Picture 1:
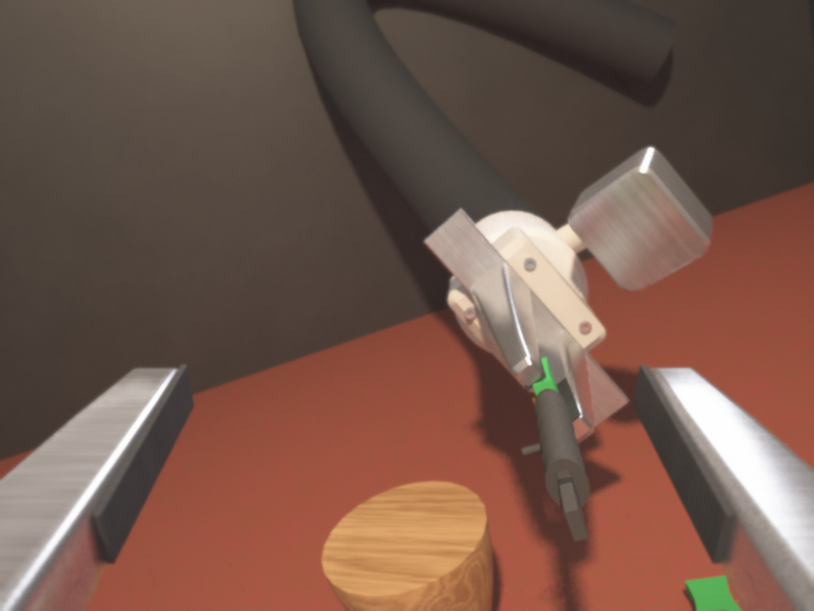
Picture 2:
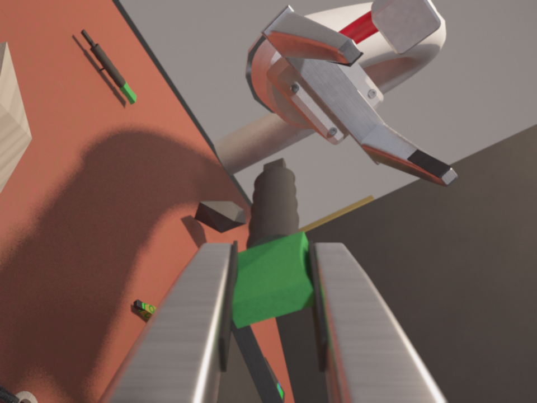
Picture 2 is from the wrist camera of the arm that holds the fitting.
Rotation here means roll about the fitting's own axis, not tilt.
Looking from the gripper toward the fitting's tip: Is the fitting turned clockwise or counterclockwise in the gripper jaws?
counterclockwise
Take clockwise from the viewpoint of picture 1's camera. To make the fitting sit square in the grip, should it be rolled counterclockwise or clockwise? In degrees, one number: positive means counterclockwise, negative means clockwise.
21
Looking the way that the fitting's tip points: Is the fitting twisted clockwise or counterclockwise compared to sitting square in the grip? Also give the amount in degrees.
21 degrees counterclockwise
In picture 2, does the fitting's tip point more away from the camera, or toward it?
away
